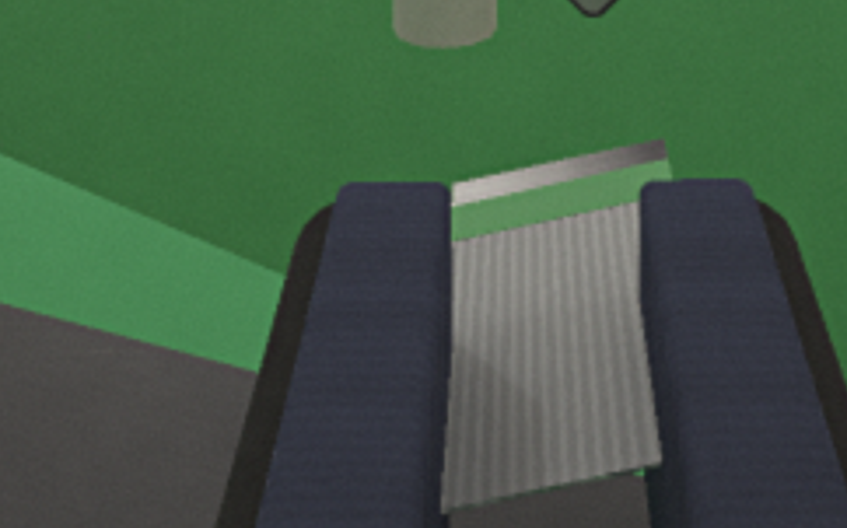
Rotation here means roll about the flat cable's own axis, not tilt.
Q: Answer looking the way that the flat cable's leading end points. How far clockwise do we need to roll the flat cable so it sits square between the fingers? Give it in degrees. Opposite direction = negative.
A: 12
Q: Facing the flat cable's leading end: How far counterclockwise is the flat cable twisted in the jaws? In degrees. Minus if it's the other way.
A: -12
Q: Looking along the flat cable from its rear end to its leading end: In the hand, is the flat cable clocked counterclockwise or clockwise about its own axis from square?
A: Counterclockwise
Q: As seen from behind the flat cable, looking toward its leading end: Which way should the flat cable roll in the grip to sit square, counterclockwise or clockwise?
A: Clockwise
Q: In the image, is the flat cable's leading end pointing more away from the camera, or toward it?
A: Away
